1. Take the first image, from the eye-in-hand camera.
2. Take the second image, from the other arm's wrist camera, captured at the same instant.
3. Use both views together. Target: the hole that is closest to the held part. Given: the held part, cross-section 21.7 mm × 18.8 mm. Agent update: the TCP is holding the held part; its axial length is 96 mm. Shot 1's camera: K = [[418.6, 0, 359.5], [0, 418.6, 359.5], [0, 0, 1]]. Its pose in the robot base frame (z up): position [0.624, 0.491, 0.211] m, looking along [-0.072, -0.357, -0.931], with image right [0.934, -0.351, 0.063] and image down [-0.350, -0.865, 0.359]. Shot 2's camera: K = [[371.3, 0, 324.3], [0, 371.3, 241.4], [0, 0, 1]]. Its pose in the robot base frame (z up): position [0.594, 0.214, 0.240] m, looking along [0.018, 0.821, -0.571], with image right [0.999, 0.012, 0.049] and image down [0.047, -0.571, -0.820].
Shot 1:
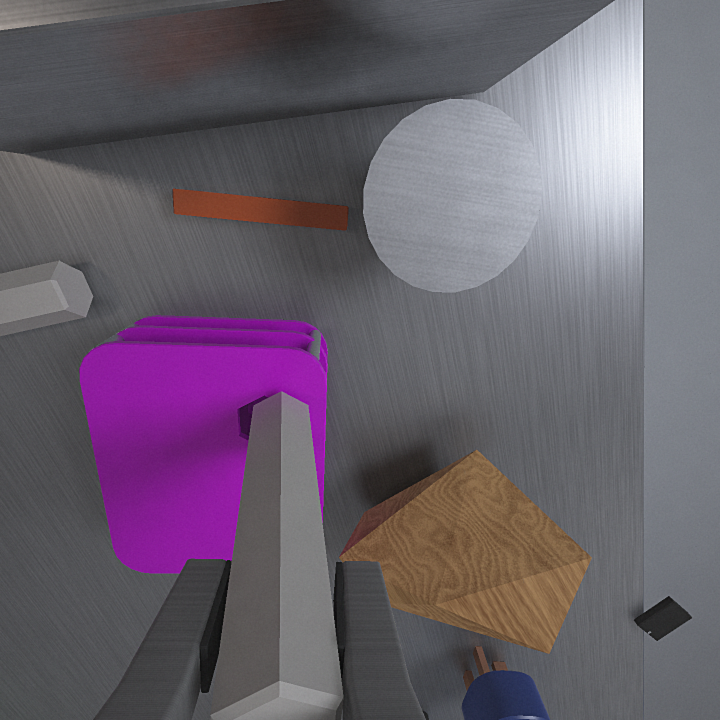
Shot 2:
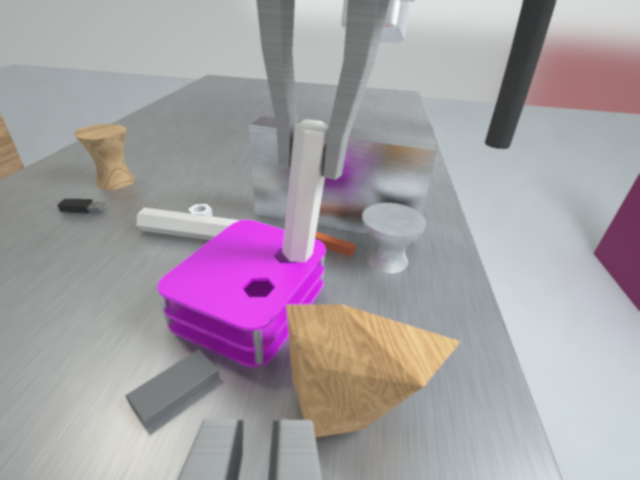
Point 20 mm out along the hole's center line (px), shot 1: (255, 454)
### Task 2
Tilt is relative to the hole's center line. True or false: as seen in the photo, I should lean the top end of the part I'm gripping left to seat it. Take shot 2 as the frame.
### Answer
True
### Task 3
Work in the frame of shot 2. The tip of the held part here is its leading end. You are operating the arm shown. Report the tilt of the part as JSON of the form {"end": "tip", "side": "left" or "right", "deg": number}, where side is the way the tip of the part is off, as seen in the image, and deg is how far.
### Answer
{"end": "tip", "side": "left", "deg": 5}
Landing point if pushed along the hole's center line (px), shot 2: (297, 255)
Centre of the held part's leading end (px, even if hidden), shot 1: (280, 417)
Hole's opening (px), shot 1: (265, 423)
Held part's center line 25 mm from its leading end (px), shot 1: (280, 457)
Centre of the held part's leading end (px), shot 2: (297, 254)
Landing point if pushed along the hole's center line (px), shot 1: (281, 415)
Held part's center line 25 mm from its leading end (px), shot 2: (300, 226)
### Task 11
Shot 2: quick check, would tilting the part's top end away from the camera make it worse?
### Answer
no
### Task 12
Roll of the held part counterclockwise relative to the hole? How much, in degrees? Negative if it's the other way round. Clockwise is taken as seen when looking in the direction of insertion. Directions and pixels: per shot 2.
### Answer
-2
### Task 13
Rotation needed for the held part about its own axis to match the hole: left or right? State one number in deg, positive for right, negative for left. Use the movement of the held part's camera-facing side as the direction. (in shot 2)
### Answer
+2
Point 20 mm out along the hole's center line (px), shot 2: (287, 232)
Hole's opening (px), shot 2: (288, 255)
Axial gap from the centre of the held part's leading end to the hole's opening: 1.0 mm
